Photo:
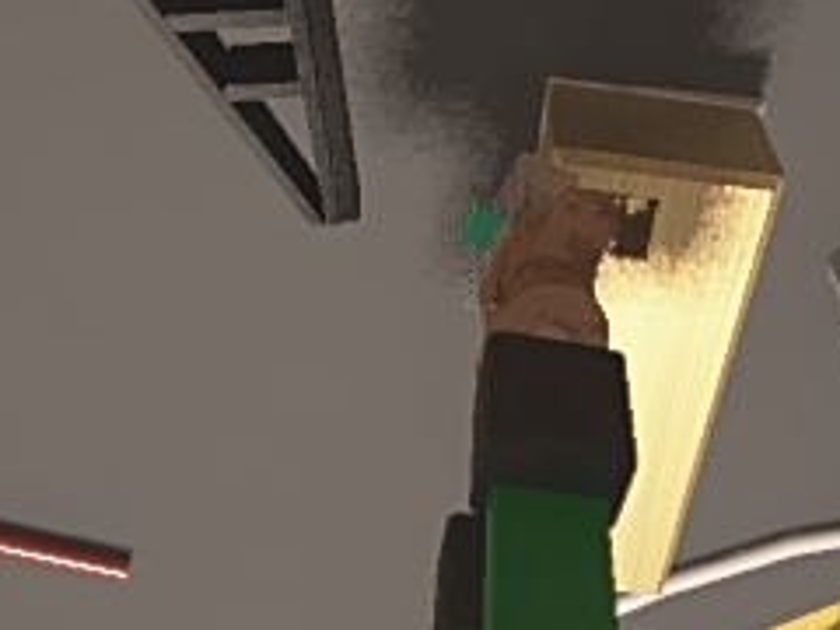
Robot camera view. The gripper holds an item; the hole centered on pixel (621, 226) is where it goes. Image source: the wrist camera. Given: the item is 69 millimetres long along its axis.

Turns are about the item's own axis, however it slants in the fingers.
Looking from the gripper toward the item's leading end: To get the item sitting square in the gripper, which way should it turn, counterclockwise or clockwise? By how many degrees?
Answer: Counterclockwise, 14°
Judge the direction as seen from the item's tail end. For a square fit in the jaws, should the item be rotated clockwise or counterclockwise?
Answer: Counterclockwise
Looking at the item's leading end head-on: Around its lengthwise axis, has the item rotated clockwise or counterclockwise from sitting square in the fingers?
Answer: Counterclockwise
